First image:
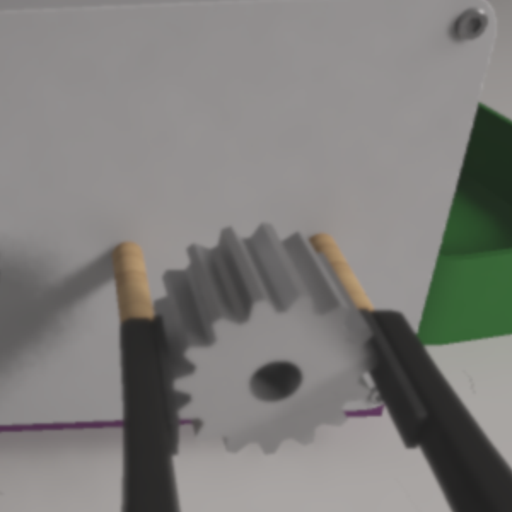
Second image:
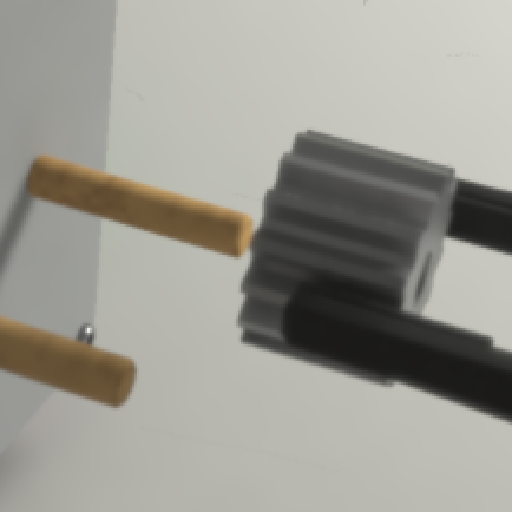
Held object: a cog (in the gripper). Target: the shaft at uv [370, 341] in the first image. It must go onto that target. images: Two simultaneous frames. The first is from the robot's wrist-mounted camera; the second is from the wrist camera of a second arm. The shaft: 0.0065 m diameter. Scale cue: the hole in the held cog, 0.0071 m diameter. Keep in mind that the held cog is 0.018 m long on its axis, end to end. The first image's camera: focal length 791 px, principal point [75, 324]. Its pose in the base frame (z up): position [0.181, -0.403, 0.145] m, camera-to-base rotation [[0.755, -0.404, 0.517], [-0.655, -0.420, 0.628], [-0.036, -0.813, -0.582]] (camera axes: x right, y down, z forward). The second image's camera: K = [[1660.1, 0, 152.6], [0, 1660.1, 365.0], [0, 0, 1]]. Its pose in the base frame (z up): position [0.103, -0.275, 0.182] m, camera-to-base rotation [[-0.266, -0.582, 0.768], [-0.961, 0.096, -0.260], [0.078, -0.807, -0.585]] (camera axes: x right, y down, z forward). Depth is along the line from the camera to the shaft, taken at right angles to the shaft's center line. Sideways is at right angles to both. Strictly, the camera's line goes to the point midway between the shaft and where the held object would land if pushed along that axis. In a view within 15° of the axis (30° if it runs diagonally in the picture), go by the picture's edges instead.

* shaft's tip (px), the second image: [246, 237]
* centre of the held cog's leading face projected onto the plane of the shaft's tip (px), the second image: [184, 210]
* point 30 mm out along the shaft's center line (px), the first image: [438, 465]
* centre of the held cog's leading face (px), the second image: [276, 238]
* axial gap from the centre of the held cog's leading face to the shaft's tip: 12 mm
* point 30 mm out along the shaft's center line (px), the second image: [449, 298]
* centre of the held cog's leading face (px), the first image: [242, 302]
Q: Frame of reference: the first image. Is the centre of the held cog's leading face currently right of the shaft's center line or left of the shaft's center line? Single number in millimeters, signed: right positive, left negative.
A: -16
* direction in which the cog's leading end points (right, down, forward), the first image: [-0.06, -0.59, 0.81]
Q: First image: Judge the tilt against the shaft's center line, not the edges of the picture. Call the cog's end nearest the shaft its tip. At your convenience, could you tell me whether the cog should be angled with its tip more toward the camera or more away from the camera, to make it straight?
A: Away
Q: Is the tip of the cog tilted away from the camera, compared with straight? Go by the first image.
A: No
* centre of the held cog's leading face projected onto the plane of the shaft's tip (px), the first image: [228, 260]
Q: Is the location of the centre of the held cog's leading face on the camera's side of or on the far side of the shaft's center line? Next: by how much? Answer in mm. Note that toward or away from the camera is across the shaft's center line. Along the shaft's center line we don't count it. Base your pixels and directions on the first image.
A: 28 mm to the camera's side
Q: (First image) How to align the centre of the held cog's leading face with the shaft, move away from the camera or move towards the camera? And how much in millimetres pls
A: 28 mm away
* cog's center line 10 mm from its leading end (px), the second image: [355, 260]
